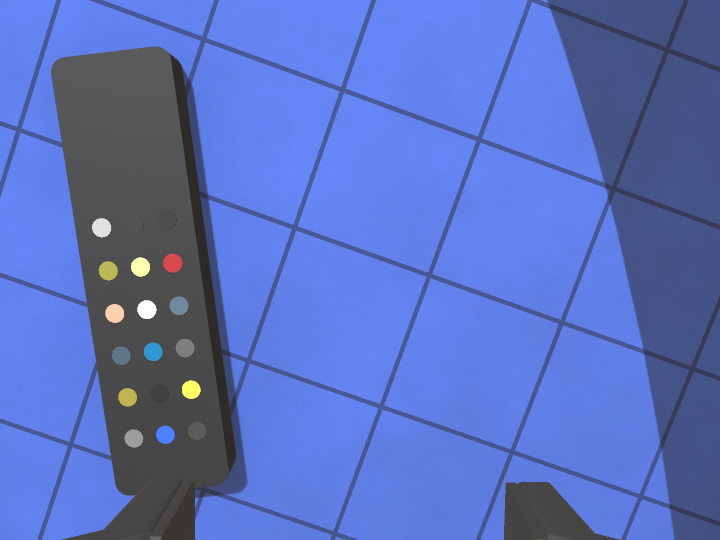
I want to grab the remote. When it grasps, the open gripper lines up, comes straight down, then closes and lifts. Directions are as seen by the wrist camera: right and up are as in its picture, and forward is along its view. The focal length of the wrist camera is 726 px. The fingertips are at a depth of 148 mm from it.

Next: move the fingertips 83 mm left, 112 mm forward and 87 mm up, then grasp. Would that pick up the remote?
No

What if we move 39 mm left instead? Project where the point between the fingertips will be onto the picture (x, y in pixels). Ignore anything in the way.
[157, 519]
